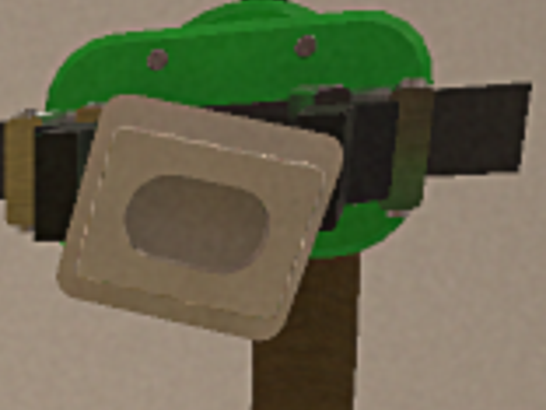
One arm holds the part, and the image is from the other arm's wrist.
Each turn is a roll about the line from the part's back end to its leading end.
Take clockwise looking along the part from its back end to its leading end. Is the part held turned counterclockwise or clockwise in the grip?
counterclockwise
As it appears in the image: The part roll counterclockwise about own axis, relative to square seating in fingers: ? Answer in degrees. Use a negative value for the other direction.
-15.2
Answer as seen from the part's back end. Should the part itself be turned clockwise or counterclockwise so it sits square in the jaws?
clockwise
